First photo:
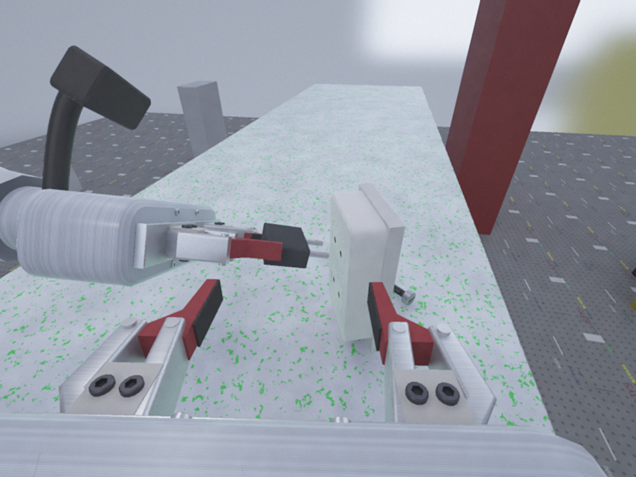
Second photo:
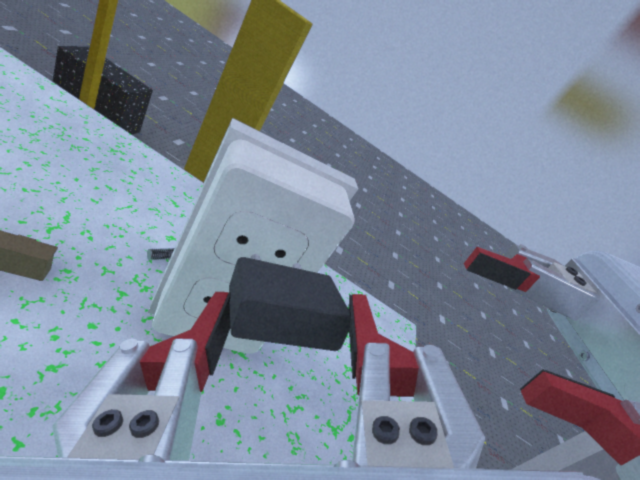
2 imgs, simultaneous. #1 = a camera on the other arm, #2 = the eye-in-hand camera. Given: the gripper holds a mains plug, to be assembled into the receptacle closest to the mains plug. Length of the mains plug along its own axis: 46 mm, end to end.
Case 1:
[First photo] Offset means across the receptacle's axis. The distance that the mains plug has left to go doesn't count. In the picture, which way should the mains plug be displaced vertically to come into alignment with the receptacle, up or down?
Up
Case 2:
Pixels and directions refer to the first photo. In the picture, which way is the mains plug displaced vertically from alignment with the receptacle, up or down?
Down
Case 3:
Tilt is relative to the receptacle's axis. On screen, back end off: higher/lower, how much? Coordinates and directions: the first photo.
Higher, 13°
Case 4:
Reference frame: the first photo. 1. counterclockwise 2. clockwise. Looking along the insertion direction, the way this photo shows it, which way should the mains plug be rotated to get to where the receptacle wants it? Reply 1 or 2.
2
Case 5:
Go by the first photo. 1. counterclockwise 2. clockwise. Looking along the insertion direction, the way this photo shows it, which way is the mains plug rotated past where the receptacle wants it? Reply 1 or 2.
1
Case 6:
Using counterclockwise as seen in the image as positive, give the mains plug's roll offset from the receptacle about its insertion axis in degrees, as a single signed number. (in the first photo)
7
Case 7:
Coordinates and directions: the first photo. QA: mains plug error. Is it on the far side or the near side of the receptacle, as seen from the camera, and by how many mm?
Near side, 6.3 mm
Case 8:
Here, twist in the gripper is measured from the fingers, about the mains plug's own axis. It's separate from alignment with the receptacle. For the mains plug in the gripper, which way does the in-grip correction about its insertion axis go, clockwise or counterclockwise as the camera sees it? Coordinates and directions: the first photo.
counterclockwise
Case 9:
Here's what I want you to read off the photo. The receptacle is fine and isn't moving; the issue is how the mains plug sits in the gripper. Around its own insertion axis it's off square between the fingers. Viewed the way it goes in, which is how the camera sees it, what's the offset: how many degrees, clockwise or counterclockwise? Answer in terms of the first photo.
20 degrees clockwise
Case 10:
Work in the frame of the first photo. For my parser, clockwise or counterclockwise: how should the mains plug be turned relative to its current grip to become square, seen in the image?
counterclockwise
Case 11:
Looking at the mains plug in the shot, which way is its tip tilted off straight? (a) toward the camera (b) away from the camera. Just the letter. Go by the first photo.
b
